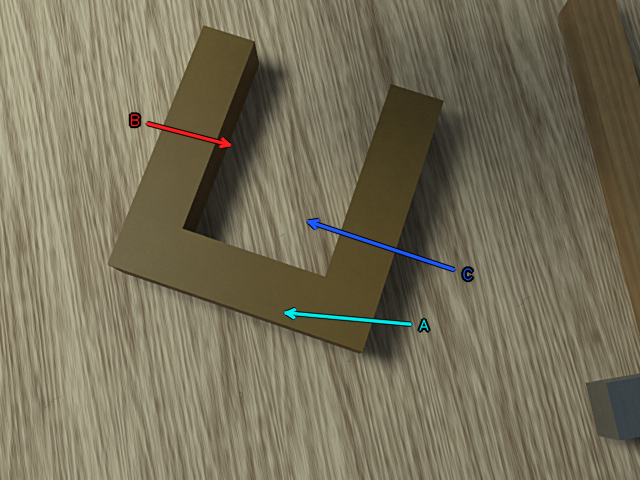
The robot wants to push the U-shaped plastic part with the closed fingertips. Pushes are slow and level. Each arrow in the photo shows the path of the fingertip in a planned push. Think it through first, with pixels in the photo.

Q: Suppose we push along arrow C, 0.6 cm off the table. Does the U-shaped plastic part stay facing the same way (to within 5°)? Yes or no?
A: Center of mass: [273, 208]
Path: [453, 269] to [309, 221]
Looking along the push, its line passes 0.1 cm right of the center of mass.
That leaves almost no lever to turn it.
Answer: Yes
